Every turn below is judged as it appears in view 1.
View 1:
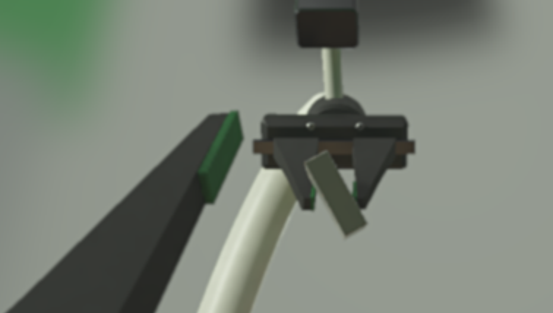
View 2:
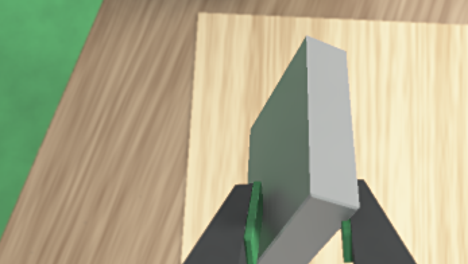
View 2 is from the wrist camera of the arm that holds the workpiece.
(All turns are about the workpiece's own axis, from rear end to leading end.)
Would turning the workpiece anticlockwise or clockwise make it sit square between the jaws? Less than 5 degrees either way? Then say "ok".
clockwise
